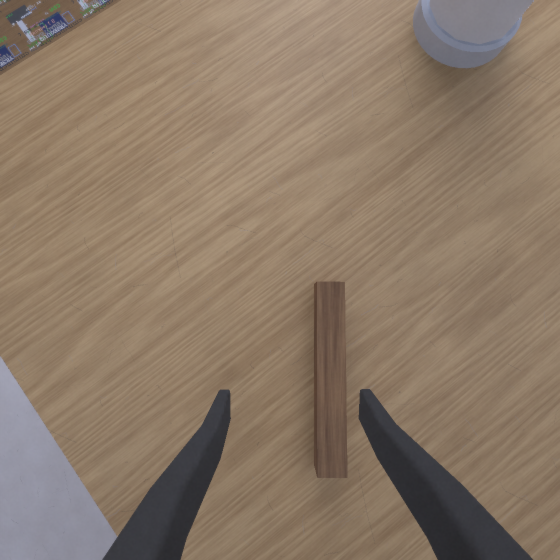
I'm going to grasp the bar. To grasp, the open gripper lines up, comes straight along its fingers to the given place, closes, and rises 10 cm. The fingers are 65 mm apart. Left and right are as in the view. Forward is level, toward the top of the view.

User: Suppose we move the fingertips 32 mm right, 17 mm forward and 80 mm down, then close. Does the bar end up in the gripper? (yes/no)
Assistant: yes

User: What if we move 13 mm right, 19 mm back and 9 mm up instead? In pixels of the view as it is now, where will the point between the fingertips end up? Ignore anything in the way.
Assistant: [324, 453]

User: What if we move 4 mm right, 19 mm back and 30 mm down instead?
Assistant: [299, 423]

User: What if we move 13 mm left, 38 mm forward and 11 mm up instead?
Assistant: [268, 329]

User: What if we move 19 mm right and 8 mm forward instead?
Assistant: [332, 388]

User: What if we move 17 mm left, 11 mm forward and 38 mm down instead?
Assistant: [265, 369]

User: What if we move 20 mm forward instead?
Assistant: [294, 365]

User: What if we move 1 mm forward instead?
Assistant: [295, 402]

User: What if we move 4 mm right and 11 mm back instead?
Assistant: [303, 427]
